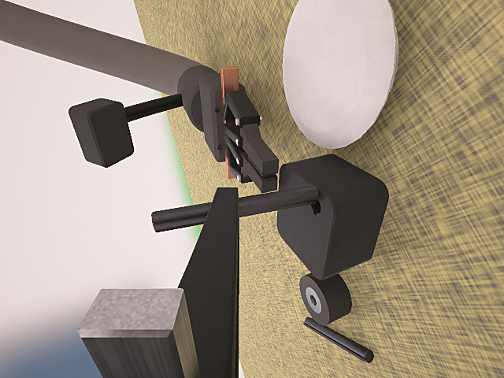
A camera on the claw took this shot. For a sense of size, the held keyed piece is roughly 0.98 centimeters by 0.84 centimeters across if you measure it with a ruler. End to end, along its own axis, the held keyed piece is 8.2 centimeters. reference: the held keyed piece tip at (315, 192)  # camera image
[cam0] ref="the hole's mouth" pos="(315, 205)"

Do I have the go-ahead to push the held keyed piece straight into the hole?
No. Swing the held keyed piece's tail end 5 deg down in the image and 6 deg closer to the camera, pivoting on its tip. Turn it 12 deg clockwise, as seen from its tail end. Shift the held keyed piece 6.7 mm down in the image and 5.4 mm farther from the camera. Then guide it straight in.
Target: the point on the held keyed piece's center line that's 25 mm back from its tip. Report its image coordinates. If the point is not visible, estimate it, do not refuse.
(271, 200)
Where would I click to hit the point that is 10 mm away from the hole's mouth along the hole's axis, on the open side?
(300, 210)
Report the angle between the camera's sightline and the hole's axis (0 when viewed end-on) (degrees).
57
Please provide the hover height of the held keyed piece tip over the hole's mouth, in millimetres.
1.2
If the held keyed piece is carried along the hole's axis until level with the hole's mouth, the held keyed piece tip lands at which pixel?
(317, 192)
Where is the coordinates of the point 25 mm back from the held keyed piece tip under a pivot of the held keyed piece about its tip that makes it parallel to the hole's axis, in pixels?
(274, 204)
